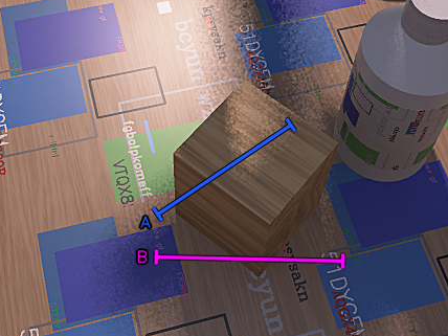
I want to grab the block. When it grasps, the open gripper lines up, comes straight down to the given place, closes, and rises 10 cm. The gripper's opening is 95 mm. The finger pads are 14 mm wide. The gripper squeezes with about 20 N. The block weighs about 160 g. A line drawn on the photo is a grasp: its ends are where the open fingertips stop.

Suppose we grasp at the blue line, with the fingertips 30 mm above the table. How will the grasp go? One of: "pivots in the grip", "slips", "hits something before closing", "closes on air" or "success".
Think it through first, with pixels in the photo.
Open fingertips: [157, 214] and [290, 125]
Way in: clear.
The fingers overlap it by 43 mm from their tips.
Width at the pads: 64 mm
Once gripped, the pads press on it about 10° from head-on.
Weight: about 160 g
Center of mass: [252, 180], 18 mm horizontally from the middle of where it's gripped
The pads can hold that.
Answer: success
